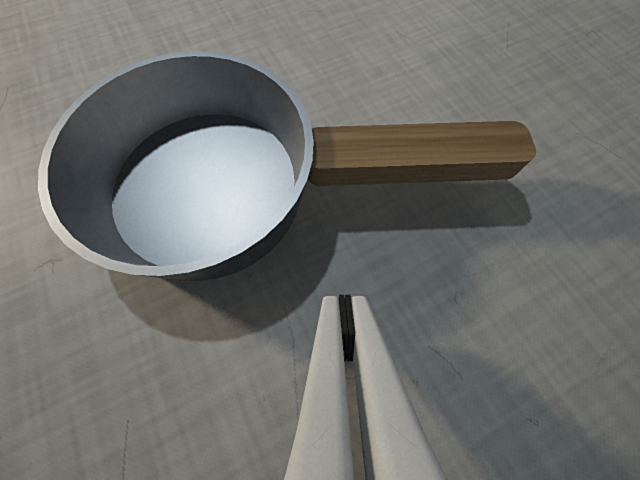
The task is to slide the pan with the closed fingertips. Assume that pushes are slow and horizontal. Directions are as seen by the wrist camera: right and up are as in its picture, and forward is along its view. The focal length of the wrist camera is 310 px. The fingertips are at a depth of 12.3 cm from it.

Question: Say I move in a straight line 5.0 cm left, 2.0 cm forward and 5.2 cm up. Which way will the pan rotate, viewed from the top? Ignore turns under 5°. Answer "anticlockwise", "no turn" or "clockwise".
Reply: no turn
